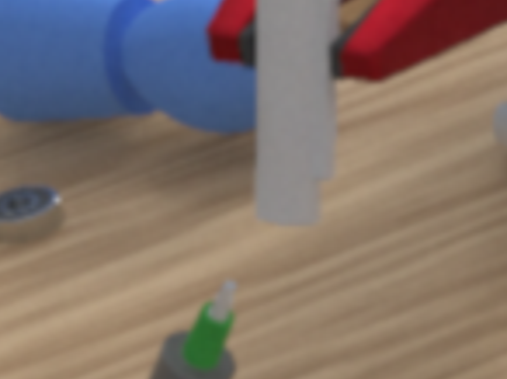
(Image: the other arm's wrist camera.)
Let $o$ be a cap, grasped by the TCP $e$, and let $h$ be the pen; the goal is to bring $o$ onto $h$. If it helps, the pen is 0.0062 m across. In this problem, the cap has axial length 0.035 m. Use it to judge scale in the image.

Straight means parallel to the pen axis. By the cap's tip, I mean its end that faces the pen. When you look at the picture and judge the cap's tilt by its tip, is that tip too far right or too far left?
The tip is too far right.
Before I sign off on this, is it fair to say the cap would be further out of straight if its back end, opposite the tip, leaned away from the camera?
Yes
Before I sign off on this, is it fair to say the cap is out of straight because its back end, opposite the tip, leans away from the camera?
Yes
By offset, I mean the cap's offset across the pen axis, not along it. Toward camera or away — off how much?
3.3 mm away from the camera.
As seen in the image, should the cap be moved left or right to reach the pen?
Left
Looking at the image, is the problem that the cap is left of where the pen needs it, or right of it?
It's right of it.
